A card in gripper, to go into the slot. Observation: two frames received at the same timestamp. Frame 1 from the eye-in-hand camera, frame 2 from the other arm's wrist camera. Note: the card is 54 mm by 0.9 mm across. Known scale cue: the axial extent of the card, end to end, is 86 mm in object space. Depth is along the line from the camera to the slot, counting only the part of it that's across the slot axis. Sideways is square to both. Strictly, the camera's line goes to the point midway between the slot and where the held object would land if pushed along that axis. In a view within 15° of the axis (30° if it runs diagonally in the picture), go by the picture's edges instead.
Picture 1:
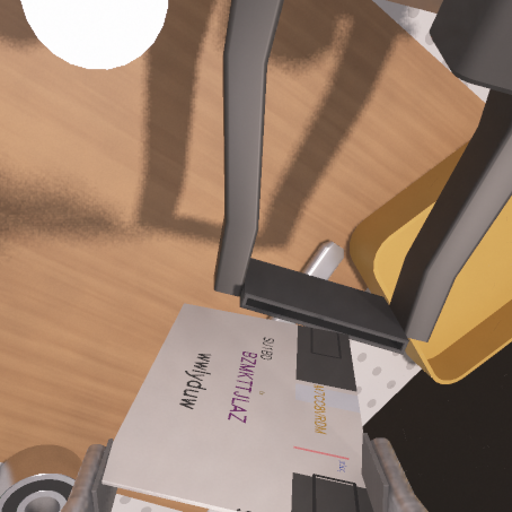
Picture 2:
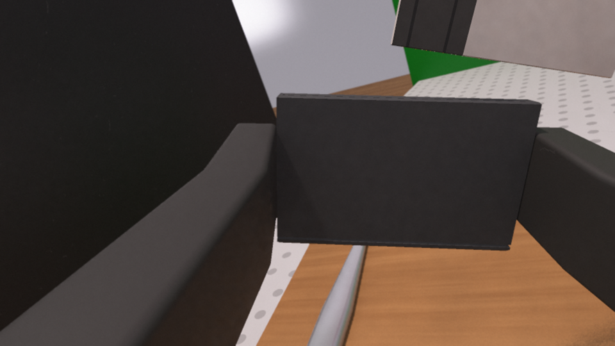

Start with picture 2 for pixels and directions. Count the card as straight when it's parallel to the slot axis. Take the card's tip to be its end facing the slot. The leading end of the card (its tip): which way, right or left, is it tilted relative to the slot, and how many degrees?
Left, 6°

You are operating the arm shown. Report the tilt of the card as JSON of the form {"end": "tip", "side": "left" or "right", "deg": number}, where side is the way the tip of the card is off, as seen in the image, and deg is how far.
{"end": "tip", "side": "left", "deg": 6}

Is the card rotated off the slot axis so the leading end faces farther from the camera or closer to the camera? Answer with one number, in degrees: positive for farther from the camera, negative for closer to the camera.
-2

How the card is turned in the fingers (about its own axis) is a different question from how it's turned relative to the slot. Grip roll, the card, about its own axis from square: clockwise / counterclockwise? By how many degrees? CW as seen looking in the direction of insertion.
Clockwise, 10°

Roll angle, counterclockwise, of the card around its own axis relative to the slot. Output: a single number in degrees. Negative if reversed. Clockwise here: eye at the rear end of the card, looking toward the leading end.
9
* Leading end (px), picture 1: (264, 319)
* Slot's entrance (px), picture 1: (324, 324)
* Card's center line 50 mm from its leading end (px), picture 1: (250, 405)
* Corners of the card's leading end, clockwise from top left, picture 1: (188, 303), (344, 333), (343, 336), (187, 306)
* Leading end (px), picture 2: (505, 62)
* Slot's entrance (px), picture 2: (405, 97)
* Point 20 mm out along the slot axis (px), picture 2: (415, 2)
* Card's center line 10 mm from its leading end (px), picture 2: (520, 14)
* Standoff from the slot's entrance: 8.2 mm
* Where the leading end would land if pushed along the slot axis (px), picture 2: (499, 99)
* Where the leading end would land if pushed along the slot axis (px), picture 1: (263, 308)

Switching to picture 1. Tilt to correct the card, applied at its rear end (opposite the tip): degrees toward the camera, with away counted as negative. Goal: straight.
-3°

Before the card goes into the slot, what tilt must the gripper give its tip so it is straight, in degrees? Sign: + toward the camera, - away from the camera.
+3°
